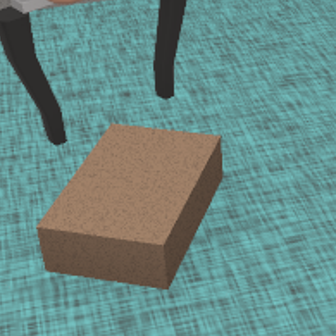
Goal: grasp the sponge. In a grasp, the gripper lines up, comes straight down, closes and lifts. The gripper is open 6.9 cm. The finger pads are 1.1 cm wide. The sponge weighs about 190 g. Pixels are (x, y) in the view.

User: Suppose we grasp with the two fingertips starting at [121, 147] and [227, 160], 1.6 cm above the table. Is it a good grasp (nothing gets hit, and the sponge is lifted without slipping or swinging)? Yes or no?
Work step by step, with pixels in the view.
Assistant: Way in: a finger hits the sponge at [114, 131].
Answer: No
